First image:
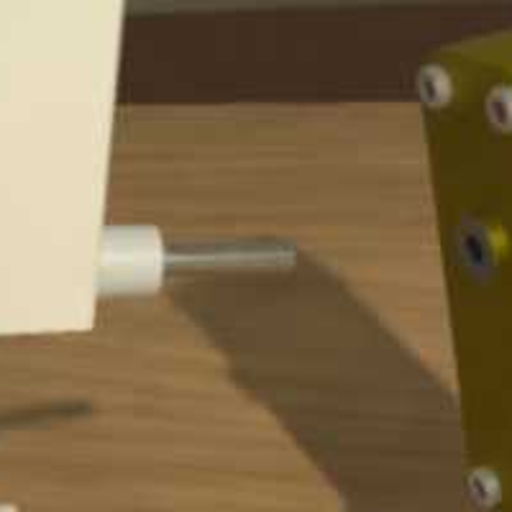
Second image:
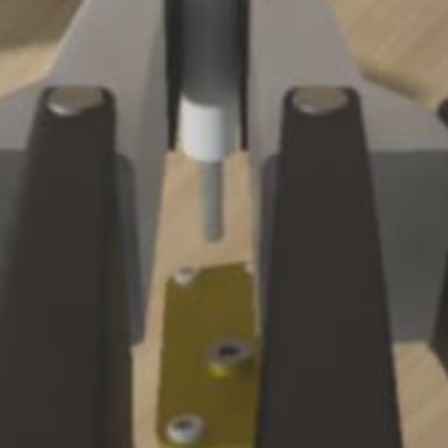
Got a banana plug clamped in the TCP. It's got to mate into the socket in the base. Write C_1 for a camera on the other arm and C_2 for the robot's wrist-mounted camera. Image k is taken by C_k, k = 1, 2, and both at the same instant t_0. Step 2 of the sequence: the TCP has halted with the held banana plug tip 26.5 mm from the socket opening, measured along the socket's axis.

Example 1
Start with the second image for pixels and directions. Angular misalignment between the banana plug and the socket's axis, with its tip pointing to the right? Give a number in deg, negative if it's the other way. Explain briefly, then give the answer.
Tip at [211, 238]
30 mm back along its center line: [210, 77]
If it were straight, that would be at [185, 64]
The difference has a component of 21.4 px to the right
At about 6.44 px/mm, that's 21.4 / 6.44 = 3.3 mm
Its rear end leans asin(3.3 / 30) = 6° that way, so its tip points to the left
So: -6
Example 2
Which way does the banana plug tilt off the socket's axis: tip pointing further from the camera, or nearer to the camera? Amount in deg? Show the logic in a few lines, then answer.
If it were straight, the banana plug would be seen about 68° from end-on
It's seen about 53° from end-on
Its rear end leans 68 - 53 = 15° nearer to the camera, so its tip points further from the camera
So: Further, 15°
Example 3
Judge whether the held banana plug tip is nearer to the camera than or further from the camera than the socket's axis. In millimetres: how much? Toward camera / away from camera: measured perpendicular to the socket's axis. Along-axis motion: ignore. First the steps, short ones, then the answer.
The second image: tip at [211, 238], socket at [229, 351]
The first image: tip at [294, 256], socket at [473, 249]
Let g be the gap along the axis, d the offset away from the second image's camera, and s the offset to the right in the second image
s ≈ -0.1 mm
In the second image it looks 19.3 mm out along the axis: 0.87 g + 0.49 d = 19.3
In the first image it looks -7.1 mm across the axis (down is positive): 0.91 d - 0.42 s = -7.1
Solving: g = 26.6 mm, d = -7.8 mm
So: Nearer, 7.8 mm
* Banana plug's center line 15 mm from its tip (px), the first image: [178, 259]
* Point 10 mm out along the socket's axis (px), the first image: [413, 272]
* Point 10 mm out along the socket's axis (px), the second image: [222, 304]
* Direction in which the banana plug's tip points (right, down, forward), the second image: [0.00, 0.92, 0.38]
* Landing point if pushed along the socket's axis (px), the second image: [232, 371]
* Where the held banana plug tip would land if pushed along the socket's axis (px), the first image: [466, 196]
